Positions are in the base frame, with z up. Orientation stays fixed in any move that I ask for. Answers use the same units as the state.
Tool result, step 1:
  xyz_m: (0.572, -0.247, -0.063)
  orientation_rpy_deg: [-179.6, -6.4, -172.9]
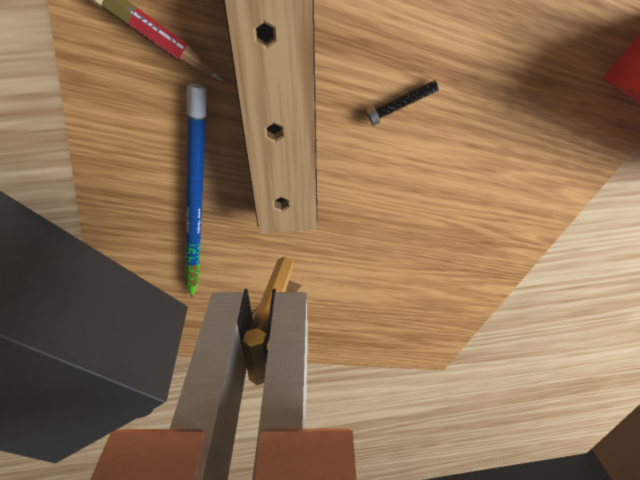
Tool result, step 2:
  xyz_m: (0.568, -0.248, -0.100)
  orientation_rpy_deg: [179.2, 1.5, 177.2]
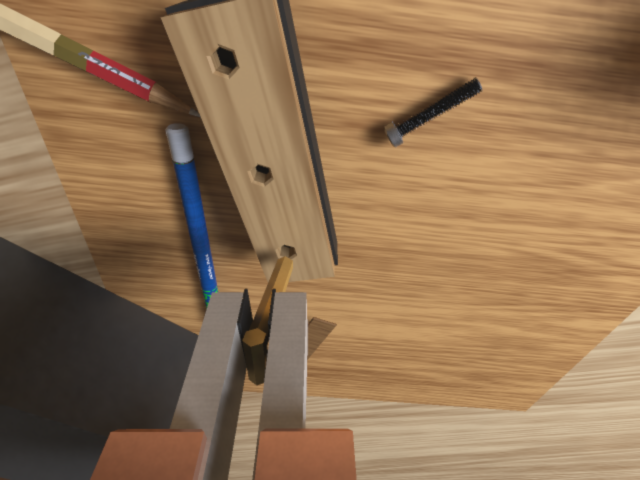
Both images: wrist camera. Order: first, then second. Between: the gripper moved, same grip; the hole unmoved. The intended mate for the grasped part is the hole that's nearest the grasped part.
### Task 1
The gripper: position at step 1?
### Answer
(0.572, -0.247, -0.063)
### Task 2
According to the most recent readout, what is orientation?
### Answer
[179.2, 1.5, 177.2]
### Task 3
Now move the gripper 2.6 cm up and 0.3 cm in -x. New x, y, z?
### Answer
(0.565, -0.248, -0.074)
